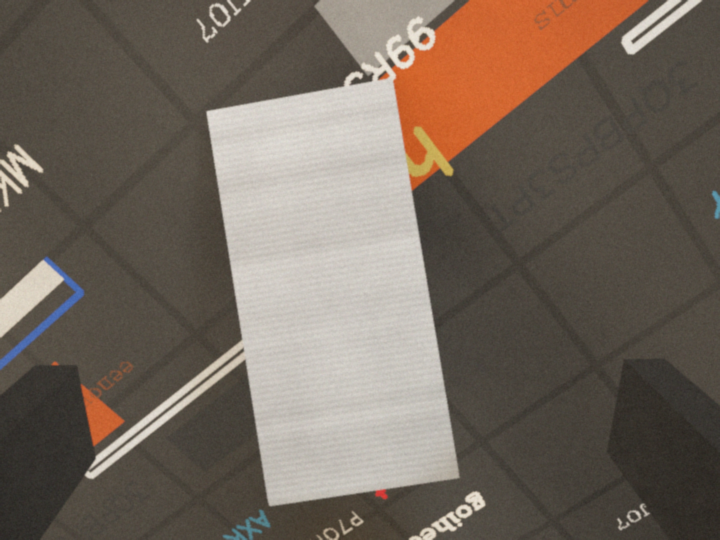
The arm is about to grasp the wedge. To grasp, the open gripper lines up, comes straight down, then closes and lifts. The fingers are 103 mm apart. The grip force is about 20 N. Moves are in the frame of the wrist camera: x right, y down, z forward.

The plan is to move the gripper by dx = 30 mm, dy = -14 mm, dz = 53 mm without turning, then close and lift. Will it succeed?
No

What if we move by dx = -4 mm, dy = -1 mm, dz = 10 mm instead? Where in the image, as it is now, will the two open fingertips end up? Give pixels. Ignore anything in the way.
(92, 393) and (569, 387)

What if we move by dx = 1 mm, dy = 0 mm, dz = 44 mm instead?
(176, 367) and (541, 363)

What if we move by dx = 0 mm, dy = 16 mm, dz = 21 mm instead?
(136, 454) and (569, 448)
